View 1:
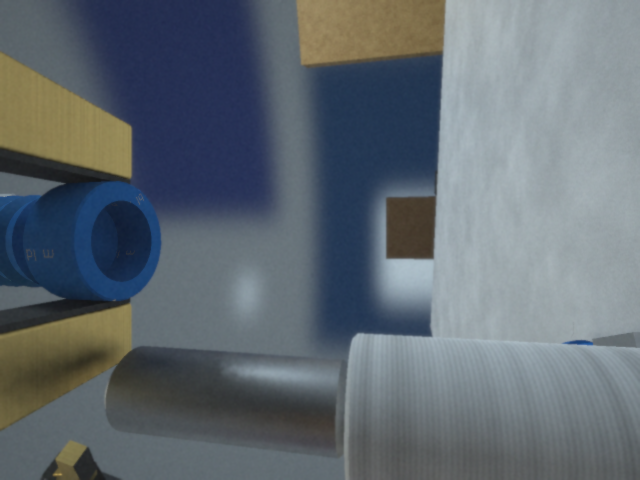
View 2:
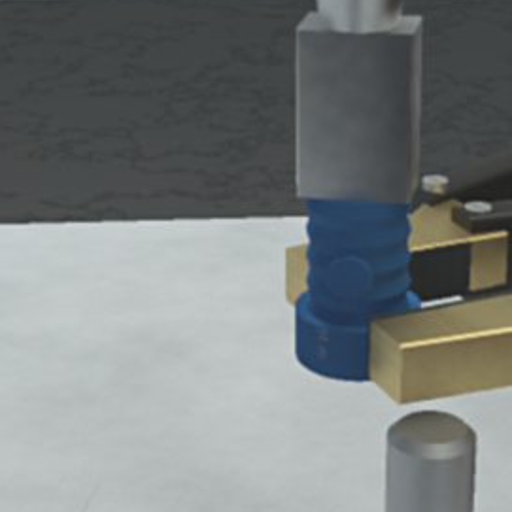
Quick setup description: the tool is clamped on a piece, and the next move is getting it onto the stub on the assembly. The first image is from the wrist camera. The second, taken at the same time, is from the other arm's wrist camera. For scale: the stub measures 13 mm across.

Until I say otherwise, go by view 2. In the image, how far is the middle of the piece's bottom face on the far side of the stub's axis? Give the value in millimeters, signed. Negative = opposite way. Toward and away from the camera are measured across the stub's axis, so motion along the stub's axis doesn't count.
21.0
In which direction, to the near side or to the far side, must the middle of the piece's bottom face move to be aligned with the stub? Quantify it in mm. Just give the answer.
Near side, 21.0 mm
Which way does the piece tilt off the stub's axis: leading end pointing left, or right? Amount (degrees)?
Right, 1°
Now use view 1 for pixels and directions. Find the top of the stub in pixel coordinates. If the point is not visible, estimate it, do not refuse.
(128, 386)
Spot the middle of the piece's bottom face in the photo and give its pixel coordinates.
(124, 241)
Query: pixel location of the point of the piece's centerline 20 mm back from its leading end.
(27, 241)
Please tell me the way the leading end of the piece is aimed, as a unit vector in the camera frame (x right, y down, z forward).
[0.98, 0.00, -0.21]
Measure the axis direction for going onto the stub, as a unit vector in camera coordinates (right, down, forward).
[0.98, 0.00, -0.20]
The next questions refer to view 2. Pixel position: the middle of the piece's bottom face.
(357, 353)
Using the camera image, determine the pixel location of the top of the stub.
(432, 426)
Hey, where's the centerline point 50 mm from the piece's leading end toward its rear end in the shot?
(359, 43)
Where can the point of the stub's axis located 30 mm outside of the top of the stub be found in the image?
(439, 232)
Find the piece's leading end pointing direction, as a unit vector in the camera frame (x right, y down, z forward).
[0.01, 0.94, 0.35]
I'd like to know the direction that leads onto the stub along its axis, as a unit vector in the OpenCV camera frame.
[0.00, 0.94, 0.35]
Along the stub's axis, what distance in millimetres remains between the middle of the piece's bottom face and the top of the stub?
0.8 mm
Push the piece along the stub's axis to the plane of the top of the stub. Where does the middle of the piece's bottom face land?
(357, 358)
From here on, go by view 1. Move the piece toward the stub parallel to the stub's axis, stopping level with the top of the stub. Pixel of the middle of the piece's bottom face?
(128, 241)
